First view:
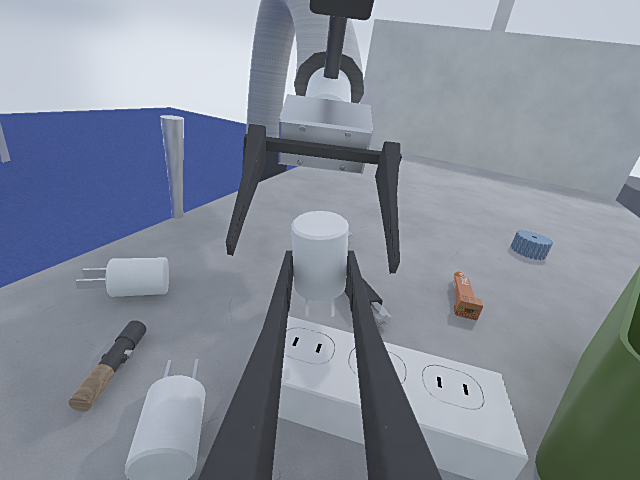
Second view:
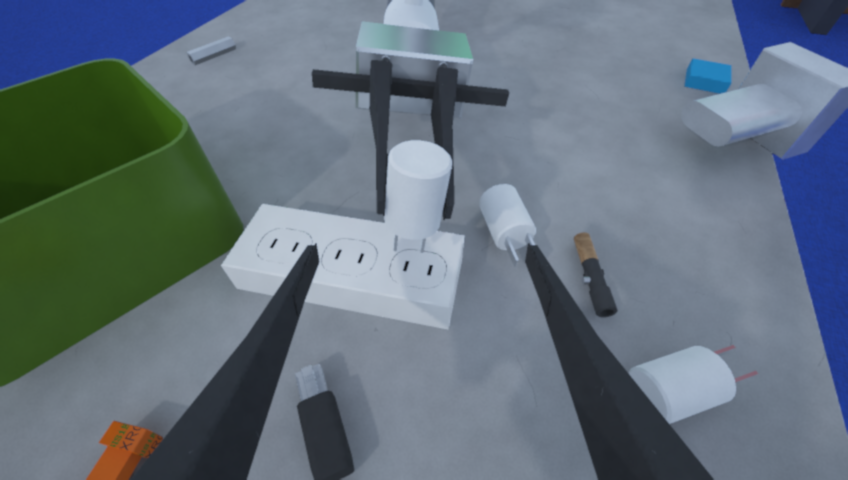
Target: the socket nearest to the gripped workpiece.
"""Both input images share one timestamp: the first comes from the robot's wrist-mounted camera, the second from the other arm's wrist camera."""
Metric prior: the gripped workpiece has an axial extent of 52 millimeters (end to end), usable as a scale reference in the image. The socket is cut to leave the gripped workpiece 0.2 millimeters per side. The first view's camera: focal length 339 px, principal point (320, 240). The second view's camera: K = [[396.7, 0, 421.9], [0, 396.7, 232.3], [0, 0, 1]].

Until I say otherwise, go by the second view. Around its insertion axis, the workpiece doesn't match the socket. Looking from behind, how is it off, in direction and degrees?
Counter-clockwise by 13.9°
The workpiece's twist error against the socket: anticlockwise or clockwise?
The twist error is anticlockwise.
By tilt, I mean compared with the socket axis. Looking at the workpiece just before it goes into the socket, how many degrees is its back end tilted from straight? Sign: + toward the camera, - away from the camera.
-4.3°
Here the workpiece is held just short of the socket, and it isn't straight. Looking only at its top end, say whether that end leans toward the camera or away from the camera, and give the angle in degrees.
Away from the camera, 4.3°
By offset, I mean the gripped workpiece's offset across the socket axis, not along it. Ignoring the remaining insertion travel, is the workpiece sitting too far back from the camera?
No.
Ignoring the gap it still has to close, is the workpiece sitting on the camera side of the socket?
Yes
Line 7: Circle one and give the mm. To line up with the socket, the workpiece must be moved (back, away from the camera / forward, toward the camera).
Back, away from the camera, 2.1 mm
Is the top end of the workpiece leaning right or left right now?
Right
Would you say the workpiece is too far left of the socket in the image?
Yes
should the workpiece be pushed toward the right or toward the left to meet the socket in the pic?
toward the right
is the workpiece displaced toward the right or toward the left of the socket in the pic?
toward the left
